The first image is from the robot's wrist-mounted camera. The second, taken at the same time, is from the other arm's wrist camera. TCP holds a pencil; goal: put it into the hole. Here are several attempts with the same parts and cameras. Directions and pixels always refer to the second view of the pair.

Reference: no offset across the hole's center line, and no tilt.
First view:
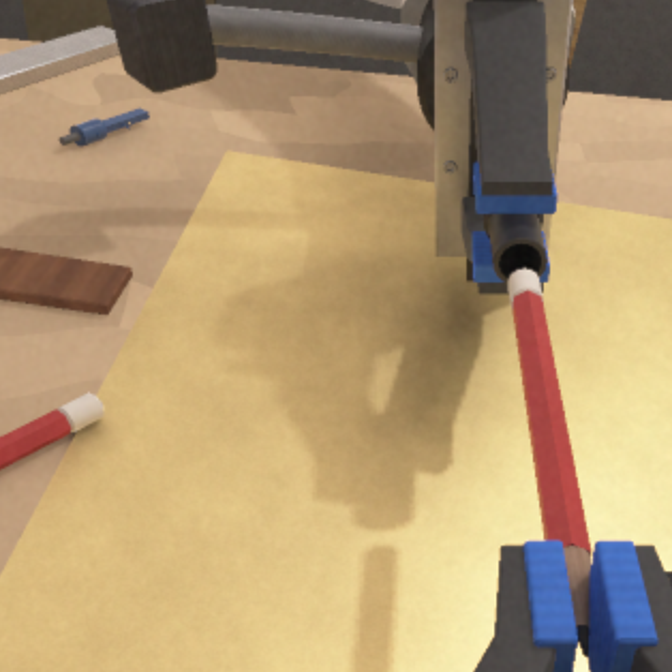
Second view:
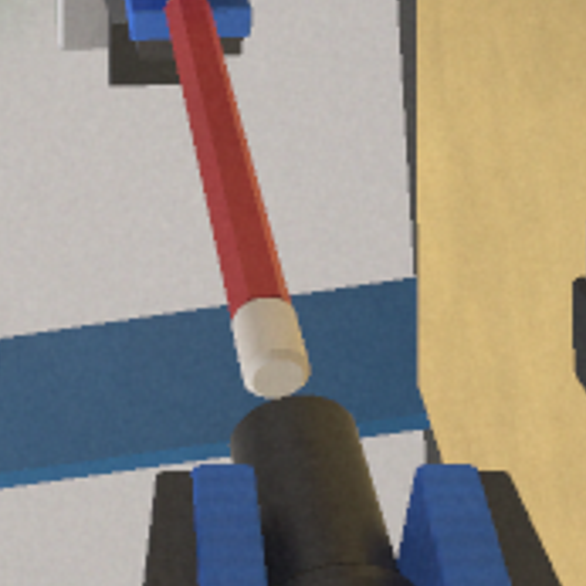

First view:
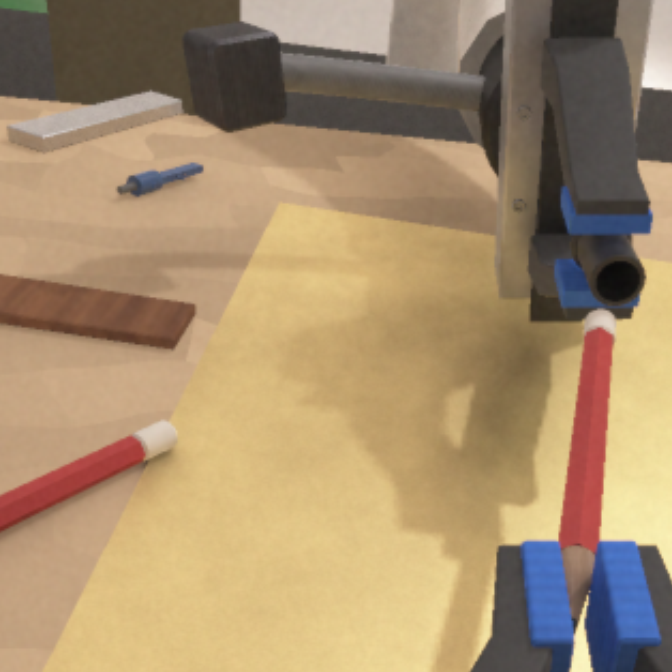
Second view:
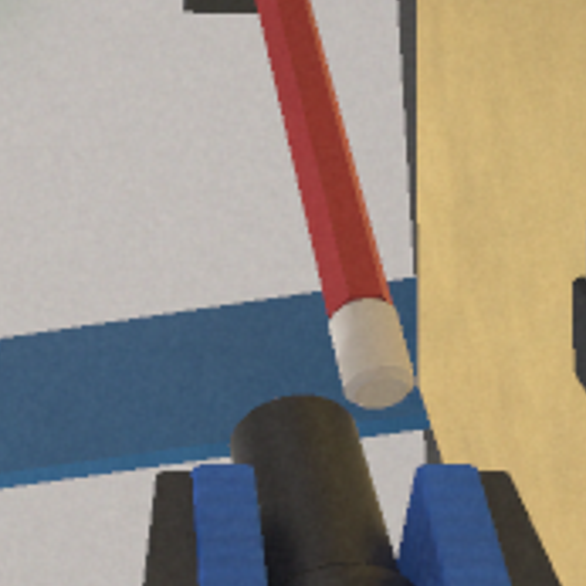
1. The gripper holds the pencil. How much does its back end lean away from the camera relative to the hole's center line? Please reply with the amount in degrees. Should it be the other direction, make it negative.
-12
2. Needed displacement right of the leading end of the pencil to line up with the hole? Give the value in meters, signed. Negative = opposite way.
-0.0114
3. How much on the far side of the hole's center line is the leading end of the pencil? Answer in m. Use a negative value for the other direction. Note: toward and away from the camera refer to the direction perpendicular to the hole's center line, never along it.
-0.0007
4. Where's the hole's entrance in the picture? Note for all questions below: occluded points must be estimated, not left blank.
[292, 438]

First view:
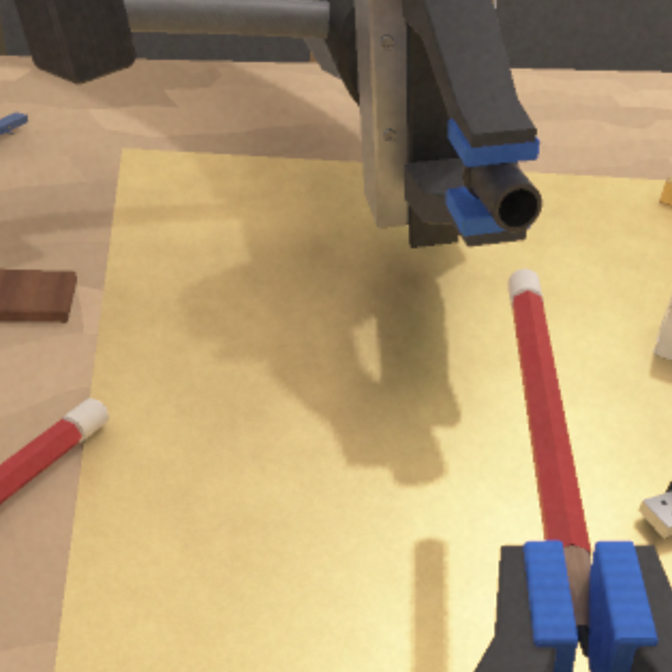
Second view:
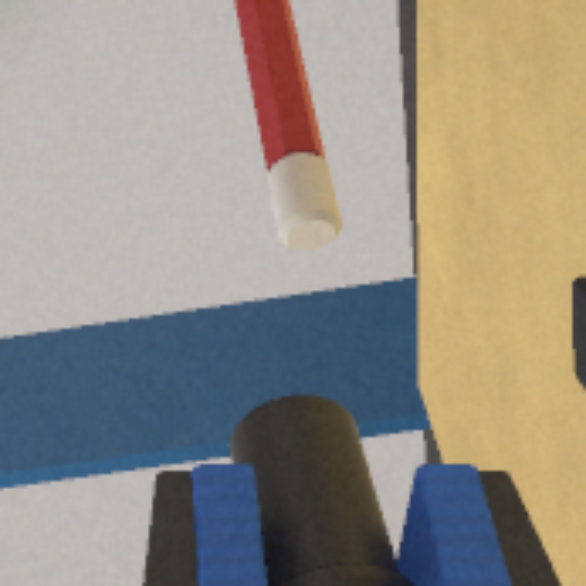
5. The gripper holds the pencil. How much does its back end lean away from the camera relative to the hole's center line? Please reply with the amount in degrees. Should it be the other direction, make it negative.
-14
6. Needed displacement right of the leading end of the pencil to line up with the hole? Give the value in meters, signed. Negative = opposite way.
-0.0089
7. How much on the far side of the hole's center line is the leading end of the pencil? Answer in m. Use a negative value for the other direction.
-0.0056
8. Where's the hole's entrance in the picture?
[292, 438]

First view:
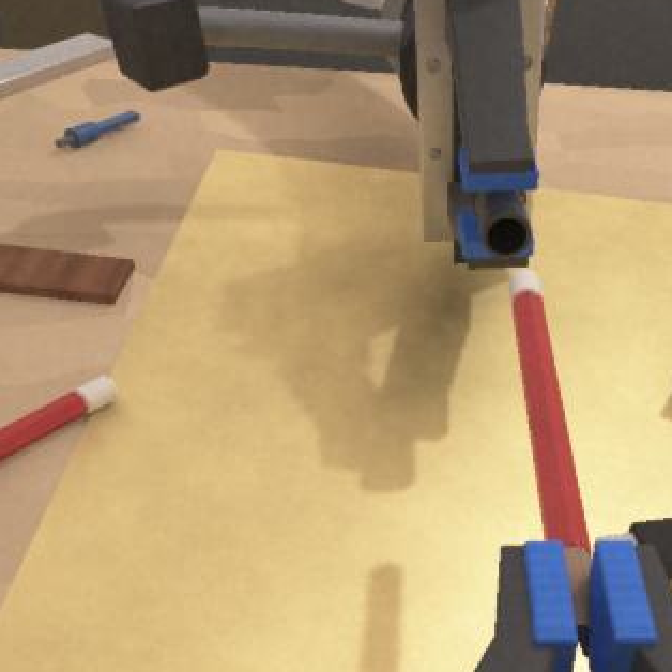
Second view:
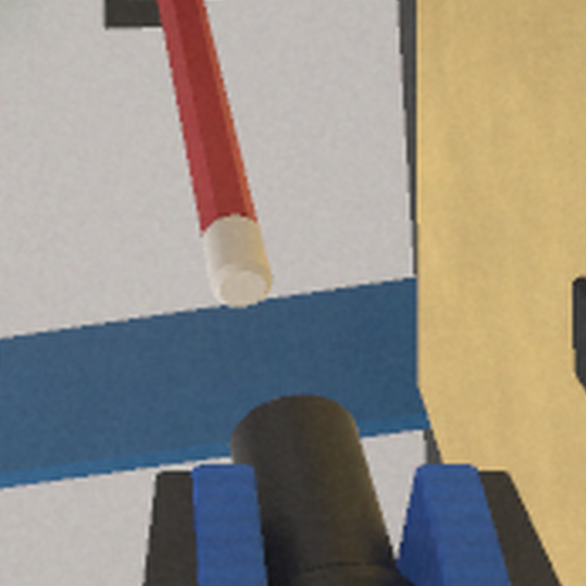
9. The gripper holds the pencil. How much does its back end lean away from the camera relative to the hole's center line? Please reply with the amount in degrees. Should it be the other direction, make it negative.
-2
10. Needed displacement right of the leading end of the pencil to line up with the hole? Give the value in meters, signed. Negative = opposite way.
0.0017
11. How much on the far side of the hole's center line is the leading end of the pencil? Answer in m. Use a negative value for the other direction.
0.0010
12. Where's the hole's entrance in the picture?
[292, 438]
